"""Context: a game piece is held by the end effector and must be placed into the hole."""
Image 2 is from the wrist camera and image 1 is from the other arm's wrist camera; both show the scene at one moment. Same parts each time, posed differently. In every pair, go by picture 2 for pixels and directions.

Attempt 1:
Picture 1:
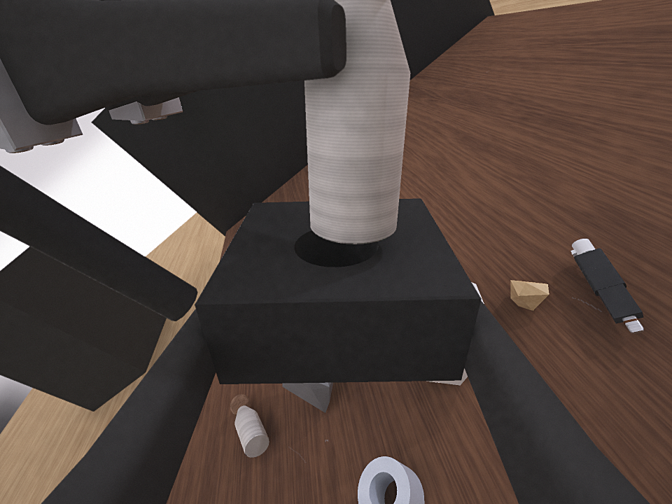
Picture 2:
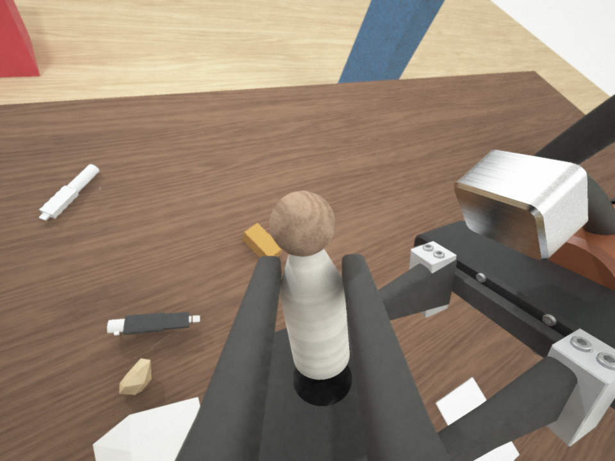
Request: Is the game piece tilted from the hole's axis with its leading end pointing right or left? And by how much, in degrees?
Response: right, 3°
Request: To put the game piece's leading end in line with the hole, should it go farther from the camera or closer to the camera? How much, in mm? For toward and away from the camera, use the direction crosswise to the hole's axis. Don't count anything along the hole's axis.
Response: closer, 5 mm
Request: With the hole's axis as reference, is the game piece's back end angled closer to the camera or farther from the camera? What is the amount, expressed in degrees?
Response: 0°
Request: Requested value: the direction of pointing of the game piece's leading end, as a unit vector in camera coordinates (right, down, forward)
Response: [0.12, 0.88, 0.47]

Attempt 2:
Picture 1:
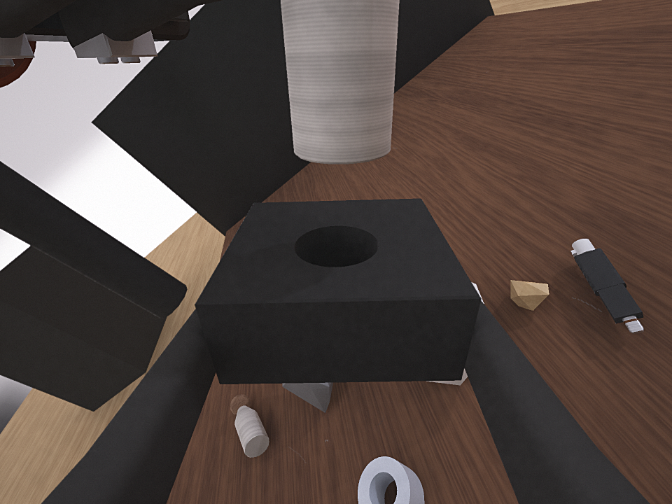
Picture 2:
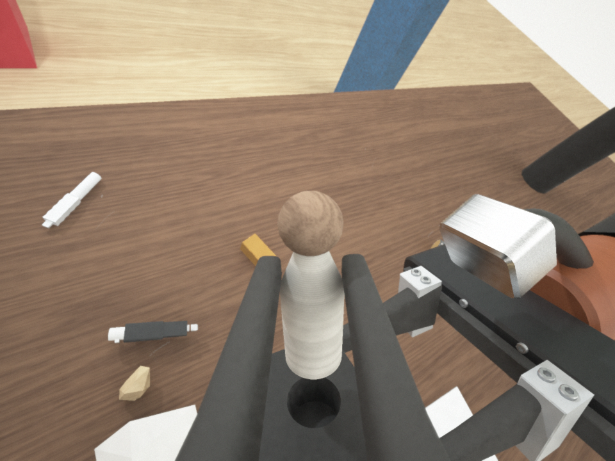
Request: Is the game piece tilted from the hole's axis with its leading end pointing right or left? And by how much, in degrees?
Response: 0°
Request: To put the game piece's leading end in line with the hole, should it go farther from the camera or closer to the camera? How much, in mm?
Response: closer, 2 mm
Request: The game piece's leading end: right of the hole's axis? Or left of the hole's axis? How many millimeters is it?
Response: 0 mm
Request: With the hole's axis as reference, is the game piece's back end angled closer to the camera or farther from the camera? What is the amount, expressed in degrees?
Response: 0°
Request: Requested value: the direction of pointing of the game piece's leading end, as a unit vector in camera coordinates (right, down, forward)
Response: [0.03, 0.88, 0.48]

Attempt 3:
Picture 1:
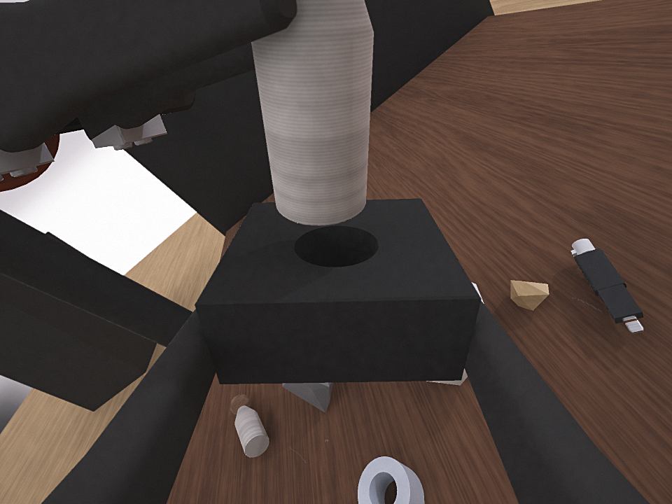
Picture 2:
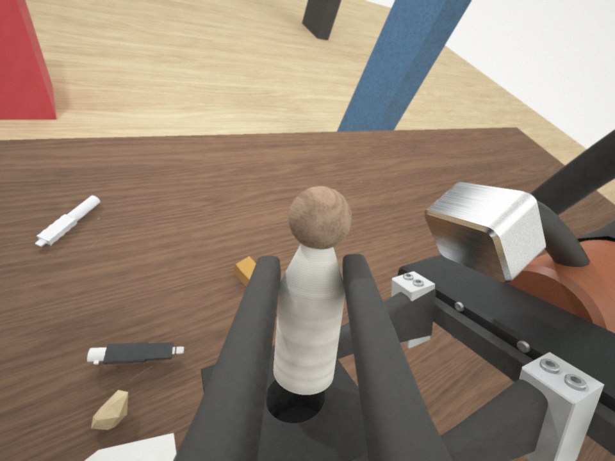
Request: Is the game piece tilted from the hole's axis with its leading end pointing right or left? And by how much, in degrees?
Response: left, 8°
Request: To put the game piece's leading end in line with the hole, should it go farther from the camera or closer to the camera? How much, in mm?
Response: farther, 2 mm
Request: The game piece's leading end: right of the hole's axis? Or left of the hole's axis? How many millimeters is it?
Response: right, 3 mm
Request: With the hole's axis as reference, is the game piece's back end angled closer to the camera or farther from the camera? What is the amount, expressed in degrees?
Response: farther, 3°
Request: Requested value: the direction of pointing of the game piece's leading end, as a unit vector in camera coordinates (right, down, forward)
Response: [-0.09, 0.96, 0.27]
